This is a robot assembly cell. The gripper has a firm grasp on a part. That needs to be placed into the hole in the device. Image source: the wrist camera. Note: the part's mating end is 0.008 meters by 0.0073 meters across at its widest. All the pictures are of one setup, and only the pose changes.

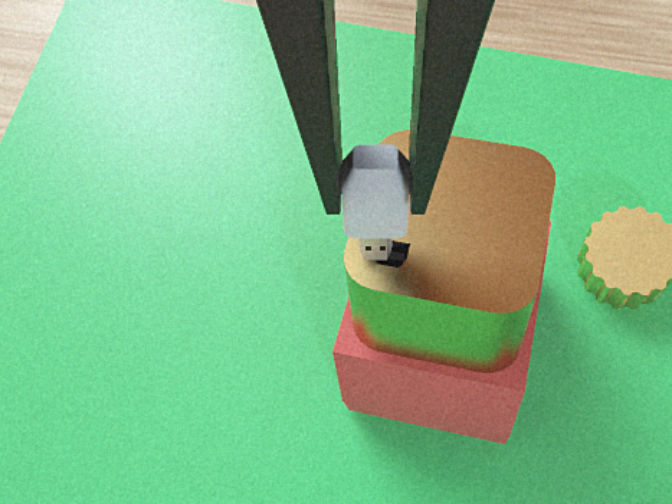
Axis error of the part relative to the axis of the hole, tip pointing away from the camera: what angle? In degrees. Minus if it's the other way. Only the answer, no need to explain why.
1

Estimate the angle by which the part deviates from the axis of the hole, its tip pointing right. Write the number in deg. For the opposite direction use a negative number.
-2

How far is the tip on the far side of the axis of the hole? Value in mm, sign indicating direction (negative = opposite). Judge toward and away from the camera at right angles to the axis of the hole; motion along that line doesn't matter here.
1.1

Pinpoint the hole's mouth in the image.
x=391, y=253

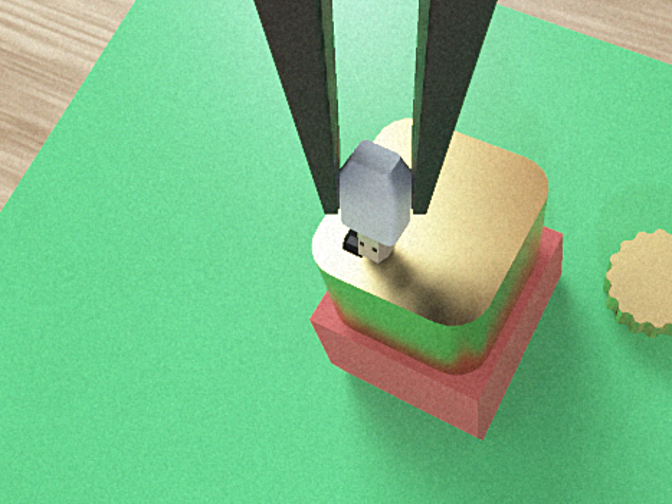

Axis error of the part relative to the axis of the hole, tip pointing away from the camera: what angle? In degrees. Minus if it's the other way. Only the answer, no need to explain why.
-2

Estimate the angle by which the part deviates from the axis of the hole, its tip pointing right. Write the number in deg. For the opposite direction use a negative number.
-7

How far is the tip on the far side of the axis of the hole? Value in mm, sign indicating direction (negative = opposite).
-3.8

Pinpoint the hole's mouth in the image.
x=358, y=242

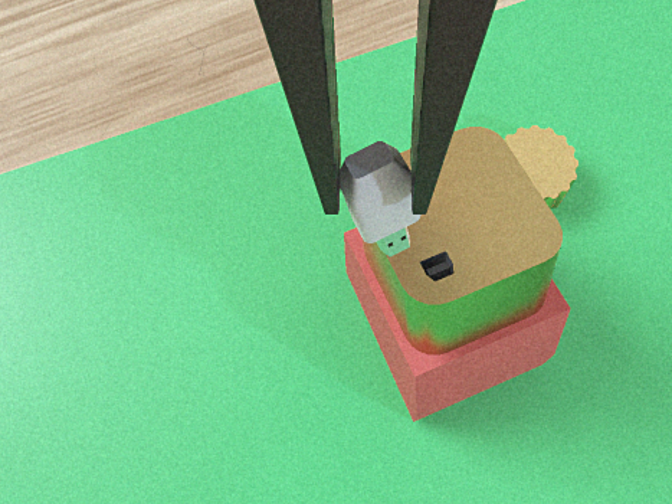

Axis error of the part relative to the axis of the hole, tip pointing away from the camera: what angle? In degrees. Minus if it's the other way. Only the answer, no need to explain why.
2

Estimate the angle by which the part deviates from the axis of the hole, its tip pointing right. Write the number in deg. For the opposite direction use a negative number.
6

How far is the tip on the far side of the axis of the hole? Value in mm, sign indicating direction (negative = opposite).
-4.9

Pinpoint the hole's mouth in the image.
x=438, y=266

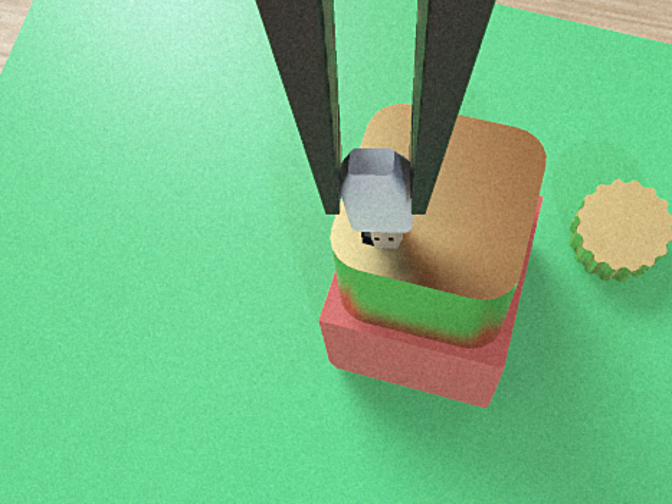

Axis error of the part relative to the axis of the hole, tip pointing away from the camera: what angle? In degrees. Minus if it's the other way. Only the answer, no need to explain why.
2

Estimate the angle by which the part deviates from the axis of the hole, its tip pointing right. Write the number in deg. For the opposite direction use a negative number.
5

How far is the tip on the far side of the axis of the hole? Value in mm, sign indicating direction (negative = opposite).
-1.0

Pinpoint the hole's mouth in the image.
x=377, y=233

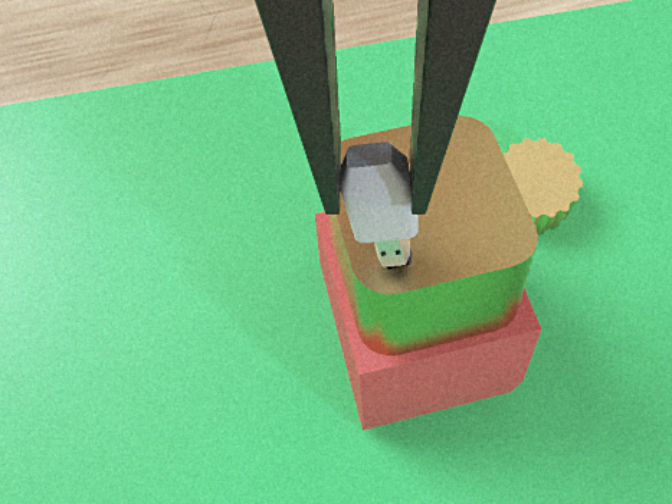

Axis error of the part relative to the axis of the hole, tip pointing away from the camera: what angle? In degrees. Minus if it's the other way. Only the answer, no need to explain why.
-3

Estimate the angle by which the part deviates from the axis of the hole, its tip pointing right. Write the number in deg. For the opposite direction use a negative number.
8

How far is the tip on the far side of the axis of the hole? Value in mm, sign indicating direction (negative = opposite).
-2.3

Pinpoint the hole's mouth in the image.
x=395, y=254

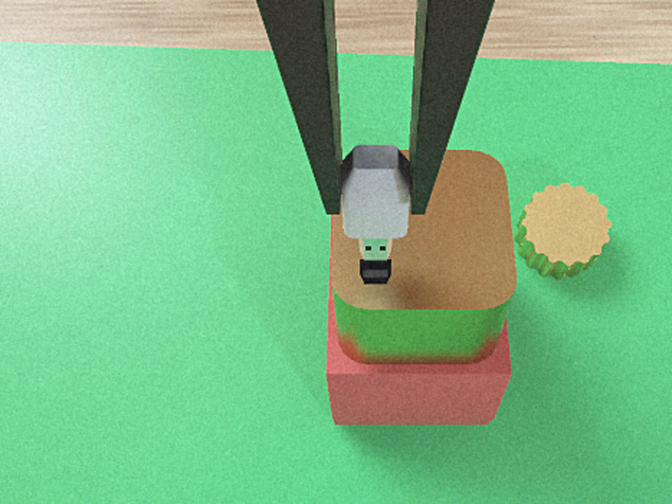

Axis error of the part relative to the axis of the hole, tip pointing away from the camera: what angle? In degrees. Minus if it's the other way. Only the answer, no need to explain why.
0

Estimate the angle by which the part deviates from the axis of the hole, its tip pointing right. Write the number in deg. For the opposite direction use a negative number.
0

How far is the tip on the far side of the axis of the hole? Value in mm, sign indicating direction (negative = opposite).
0.0

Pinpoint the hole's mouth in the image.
x=375, y=271

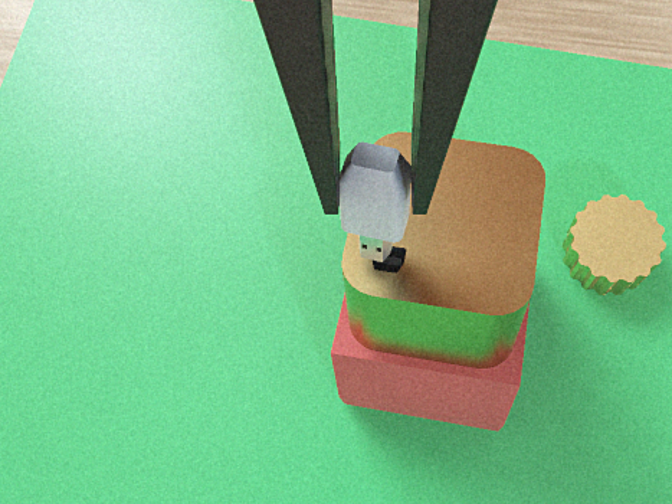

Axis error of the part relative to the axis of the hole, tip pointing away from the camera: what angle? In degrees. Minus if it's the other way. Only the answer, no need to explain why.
-2

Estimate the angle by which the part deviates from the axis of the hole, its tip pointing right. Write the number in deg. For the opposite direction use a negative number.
-1

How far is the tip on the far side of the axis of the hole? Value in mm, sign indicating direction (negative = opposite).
0.7

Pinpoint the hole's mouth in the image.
x=388, y=258

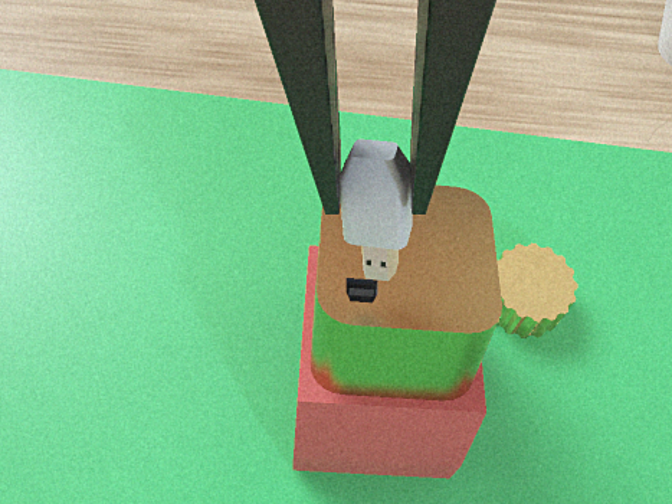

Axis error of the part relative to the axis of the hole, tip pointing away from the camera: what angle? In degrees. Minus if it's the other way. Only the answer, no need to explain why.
-5

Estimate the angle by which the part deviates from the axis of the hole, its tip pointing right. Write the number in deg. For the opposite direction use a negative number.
9

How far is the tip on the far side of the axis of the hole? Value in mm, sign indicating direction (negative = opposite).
-2.6

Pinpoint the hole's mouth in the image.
x=361, y=290
